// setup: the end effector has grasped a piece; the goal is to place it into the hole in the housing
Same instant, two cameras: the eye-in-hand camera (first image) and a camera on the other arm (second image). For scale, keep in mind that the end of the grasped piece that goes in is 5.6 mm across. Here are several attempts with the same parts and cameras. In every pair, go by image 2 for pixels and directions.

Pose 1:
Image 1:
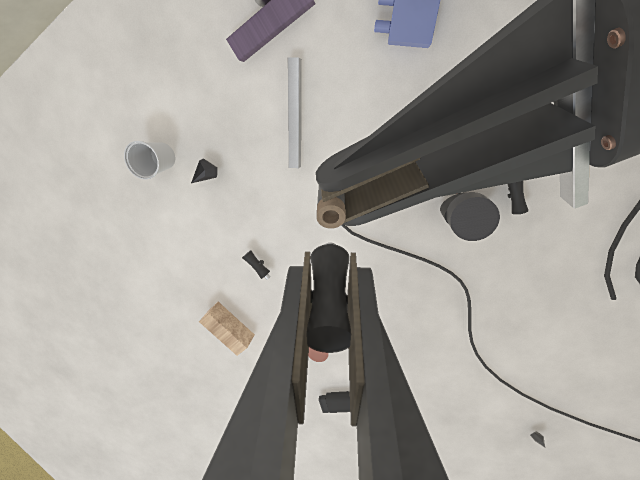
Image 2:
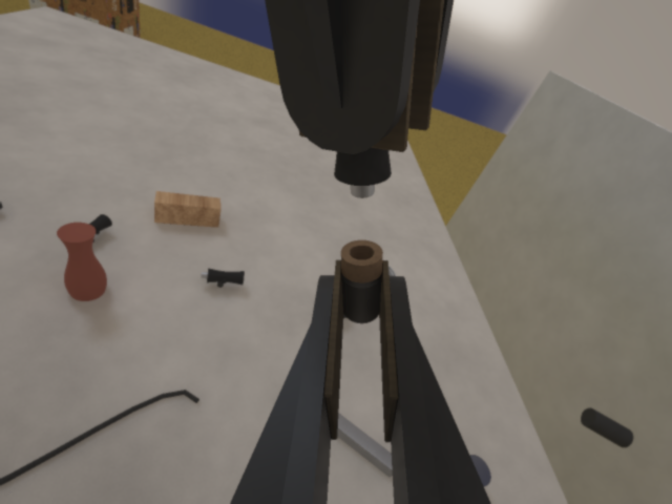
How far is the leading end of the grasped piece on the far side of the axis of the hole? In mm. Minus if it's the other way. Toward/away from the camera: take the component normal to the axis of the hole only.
0.0
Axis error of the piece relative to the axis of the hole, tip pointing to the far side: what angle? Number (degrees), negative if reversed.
0
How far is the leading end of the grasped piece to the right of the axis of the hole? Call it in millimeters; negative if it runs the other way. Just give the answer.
0.1

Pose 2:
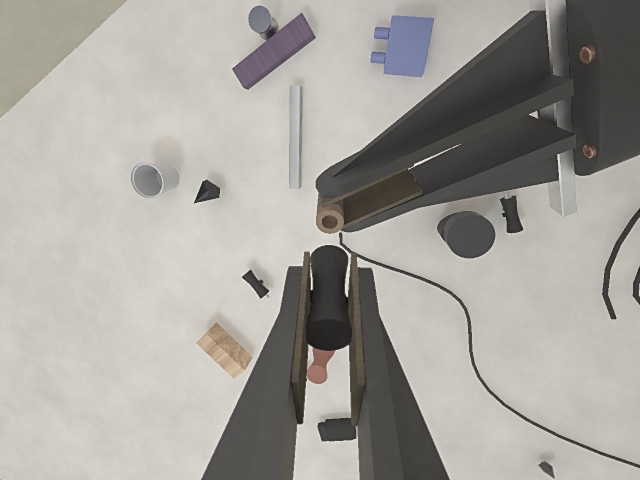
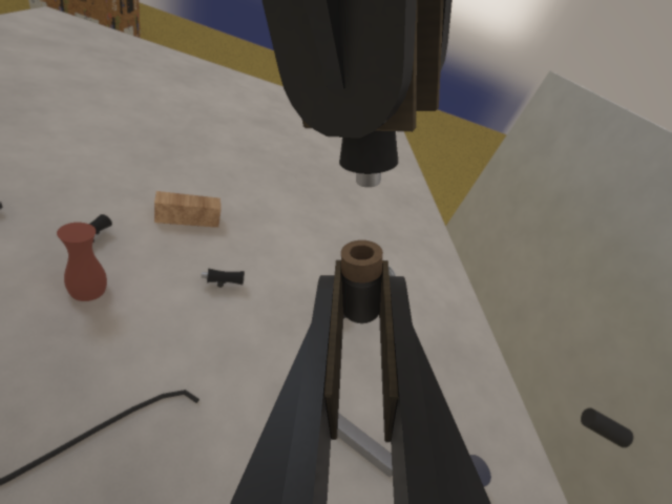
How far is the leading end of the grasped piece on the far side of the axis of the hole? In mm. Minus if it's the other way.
-0.8
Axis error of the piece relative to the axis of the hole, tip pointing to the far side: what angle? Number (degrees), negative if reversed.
0
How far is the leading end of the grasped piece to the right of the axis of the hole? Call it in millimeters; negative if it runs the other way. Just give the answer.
1.4

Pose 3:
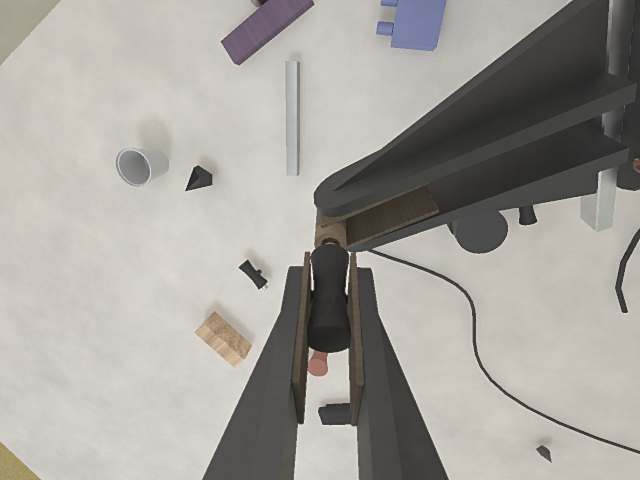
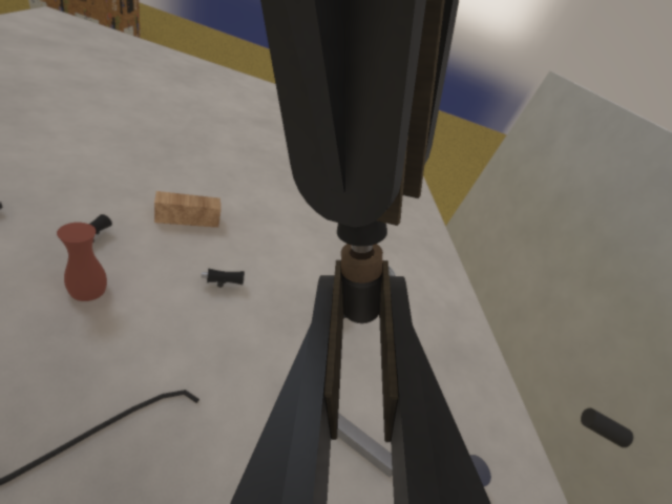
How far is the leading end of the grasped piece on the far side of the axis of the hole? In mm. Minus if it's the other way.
0.0
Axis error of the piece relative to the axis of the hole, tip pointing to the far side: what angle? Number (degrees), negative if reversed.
0
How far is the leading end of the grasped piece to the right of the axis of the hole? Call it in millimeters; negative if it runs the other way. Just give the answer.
0.0

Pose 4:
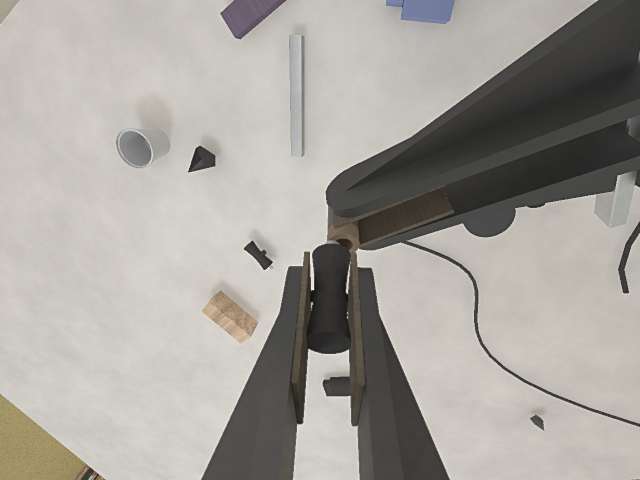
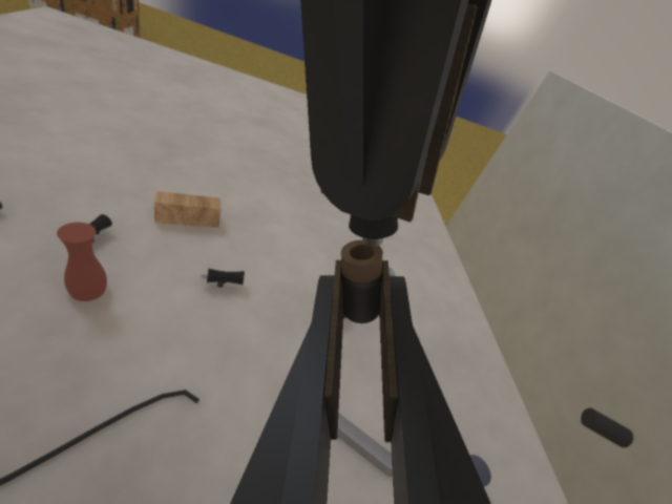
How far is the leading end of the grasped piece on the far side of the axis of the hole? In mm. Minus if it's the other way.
2.9
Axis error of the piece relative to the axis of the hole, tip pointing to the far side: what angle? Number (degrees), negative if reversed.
-1
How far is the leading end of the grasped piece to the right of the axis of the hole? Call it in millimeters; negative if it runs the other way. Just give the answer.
2.8
